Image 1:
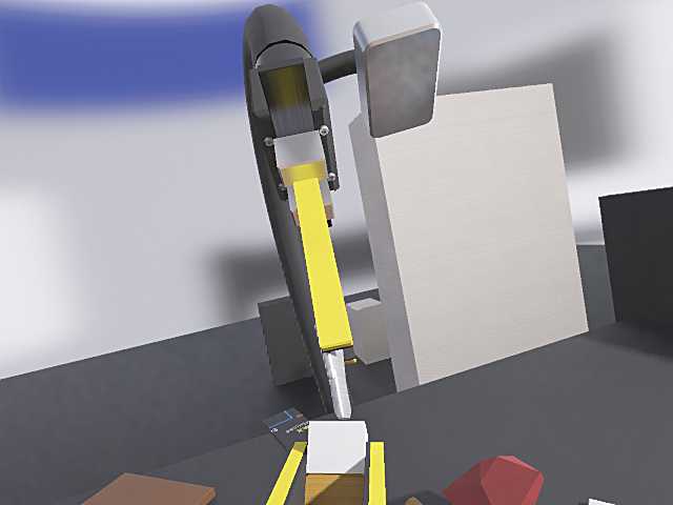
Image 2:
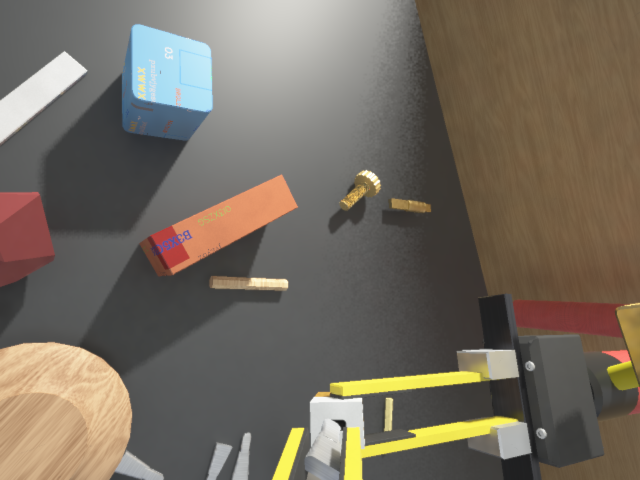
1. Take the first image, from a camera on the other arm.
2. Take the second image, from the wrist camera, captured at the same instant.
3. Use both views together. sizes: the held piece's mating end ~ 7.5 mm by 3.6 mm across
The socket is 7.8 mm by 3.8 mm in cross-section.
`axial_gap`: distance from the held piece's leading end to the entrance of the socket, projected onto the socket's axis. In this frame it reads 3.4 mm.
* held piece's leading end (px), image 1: (344, 418)
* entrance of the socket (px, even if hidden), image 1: (339, 427)
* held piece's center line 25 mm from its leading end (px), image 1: (332, 352)
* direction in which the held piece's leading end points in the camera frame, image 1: [0.18, 0.80, -0.57]
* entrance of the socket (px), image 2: (336, 425)
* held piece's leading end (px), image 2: (331, 423)
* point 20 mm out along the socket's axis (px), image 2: (333, 437)
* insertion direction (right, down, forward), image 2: [0.11, 0.25, 0.96]
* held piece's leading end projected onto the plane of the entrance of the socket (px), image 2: (332, 421)
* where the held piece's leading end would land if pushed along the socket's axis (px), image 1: (344, 428)

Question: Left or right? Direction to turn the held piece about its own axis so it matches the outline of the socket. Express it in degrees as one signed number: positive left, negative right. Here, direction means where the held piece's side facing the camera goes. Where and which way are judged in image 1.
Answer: -30.7

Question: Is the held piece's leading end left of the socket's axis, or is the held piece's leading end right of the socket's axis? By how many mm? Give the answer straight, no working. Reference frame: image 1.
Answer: right, 1.5 mm

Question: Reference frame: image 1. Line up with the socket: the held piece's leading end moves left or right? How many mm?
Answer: left, 1.5 mm

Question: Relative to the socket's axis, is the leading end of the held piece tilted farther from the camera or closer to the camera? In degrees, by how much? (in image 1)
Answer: closer, 1.1 degrees

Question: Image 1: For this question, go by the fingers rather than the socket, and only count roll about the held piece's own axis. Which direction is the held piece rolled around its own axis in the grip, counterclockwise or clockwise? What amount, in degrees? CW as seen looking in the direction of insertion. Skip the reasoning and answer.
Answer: clockwise, 31.1 degrees

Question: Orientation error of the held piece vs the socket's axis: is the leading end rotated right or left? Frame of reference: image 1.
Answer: right

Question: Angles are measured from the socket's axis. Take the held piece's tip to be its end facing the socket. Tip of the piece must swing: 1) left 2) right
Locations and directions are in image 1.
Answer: 1

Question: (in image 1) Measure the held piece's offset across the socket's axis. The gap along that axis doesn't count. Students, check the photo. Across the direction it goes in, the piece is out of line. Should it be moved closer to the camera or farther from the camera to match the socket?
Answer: Closer

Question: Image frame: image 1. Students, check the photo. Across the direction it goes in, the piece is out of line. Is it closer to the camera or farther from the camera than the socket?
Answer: Farther

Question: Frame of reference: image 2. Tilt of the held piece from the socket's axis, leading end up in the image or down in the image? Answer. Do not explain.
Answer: up

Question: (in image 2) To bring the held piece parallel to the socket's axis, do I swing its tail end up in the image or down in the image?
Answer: up
